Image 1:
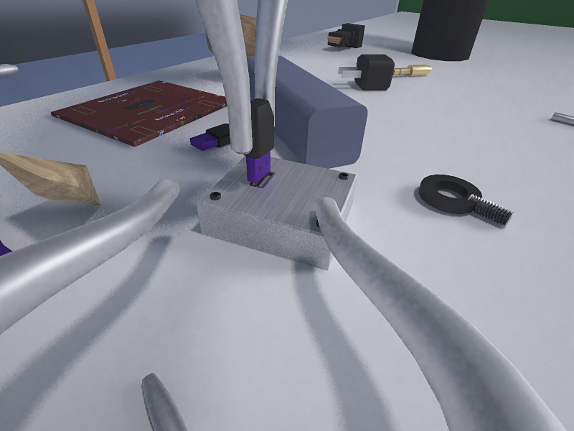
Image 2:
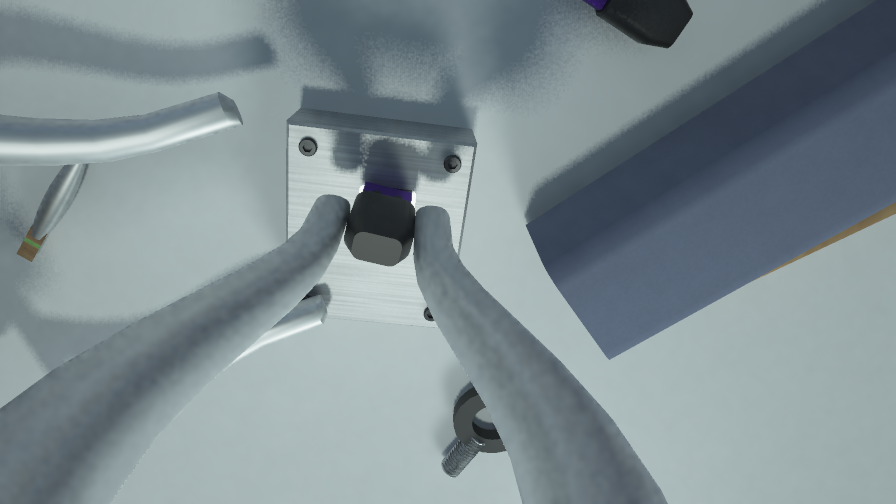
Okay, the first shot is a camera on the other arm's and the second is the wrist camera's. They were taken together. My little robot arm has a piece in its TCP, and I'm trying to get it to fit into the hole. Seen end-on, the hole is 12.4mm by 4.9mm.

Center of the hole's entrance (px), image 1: [262, 178]
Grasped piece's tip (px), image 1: [259, 176]
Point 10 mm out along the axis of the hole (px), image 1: [262, 158]
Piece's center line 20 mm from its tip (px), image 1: [257, 132]
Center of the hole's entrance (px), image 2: [387, 200]
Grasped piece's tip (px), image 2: [387, 195]
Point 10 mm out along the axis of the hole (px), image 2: [384, 214]
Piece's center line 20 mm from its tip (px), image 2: [381, 226]
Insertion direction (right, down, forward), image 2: [-0.04, -0.42, 0.91]
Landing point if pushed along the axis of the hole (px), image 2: [387, 193]
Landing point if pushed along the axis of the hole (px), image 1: [259, 178]
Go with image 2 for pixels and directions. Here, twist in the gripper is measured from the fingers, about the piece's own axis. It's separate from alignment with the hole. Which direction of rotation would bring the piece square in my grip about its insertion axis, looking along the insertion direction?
Counterclockwise
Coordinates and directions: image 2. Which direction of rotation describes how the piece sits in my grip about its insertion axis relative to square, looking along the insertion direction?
Clockwise
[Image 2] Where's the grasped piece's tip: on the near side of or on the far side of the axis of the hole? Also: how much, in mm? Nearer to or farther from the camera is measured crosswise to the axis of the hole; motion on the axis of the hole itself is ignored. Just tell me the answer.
2 mm to the near side
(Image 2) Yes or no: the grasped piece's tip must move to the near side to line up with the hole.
No
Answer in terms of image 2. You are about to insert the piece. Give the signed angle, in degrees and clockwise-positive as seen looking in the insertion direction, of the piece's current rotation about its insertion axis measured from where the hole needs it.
+8.2°
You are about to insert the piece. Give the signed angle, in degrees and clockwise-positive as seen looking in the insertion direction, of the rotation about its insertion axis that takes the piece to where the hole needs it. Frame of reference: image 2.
-8.2°
